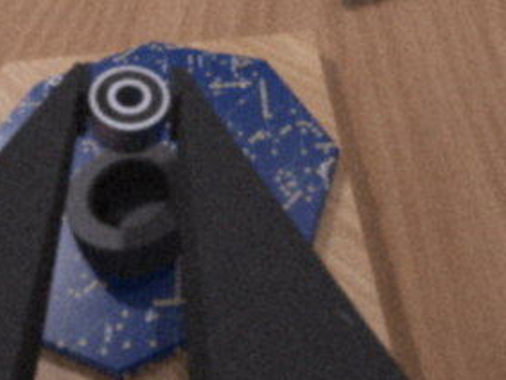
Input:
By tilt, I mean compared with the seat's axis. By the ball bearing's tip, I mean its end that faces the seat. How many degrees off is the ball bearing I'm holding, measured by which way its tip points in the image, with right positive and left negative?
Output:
-11°

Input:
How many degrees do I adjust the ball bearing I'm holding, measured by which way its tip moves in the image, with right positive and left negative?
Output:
11°

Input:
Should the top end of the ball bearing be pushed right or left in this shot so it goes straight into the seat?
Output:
Left.

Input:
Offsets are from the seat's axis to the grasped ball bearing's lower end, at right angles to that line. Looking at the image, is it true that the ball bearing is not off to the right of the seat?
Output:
No

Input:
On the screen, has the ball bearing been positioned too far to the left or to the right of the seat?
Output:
It has been positioned too far to the right.

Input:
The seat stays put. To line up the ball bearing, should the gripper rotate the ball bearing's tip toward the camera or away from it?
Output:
Rotate the tip 11° toward the camera.

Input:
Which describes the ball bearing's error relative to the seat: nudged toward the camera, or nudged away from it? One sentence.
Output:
It's nudged away from the camera.

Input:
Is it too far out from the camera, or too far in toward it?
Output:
Too far out from the camera, 10.7 mm.

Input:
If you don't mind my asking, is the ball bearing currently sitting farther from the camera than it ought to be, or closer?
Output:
farther
